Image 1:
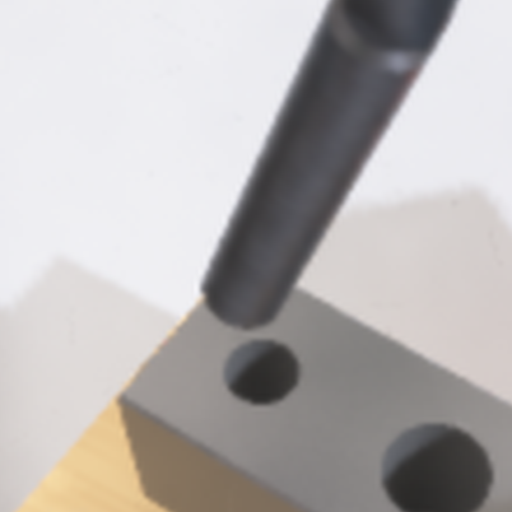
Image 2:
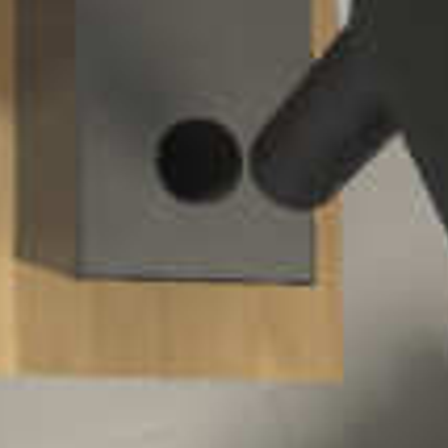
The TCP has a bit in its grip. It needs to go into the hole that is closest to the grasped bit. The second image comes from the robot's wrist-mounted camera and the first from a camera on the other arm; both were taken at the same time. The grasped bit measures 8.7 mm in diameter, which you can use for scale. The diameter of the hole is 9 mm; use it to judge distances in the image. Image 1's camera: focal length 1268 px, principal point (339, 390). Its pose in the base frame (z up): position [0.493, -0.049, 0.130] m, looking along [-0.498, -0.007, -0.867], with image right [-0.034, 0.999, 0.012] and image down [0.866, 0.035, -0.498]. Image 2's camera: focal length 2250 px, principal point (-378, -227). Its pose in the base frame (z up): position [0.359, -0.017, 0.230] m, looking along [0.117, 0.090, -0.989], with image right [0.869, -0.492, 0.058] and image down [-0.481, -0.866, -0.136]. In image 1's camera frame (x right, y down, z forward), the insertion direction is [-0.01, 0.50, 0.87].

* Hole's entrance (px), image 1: (261, 371)
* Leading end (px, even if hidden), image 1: (240, 295)
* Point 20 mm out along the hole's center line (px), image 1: (253, 273)
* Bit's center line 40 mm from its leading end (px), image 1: (369, 49)
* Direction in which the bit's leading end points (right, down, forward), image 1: [-0.31, 0.40, 0.86]
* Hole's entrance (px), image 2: (199, 161)
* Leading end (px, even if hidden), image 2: (293, 167)
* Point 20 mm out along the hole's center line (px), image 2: (266, 169)
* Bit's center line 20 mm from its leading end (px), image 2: (349, 105)
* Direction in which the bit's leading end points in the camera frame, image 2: [0.03, 0.42, 0.90]
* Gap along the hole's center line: 1.94 cm
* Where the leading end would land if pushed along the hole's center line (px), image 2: (226, 160)
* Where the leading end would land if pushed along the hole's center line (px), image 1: (249, 389)
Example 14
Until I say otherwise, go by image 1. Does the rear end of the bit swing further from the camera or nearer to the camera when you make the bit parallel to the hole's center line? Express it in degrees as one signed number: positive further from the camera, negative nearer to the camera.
7
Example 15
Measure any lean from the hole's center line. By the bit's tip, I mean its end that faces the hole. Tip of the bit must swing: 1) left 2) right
2
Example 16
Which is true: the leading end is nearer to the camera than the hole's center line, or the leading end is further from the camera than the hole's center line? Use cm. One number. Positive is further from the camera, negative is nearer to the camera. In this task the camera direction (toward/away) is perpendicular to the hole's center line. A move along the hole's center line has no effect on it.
-0.23
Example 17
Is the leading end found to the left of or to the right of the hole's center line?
Left
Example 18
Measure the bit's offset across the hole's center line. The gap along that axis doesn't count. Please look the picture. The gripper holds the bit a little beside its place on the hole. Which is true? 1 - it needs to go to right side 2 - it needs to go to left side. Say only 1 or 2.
1
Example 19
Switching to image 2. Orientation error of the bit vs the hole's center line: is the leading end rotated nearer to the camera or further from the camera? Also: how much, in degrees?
Further, 7°
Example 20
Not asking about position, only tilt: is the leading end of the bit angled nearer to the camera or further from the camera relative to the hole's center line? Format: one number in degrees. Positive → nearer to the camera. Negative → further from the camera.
-7
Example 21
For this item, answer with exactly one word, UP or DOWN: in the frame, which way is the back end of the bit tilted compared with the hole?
UP
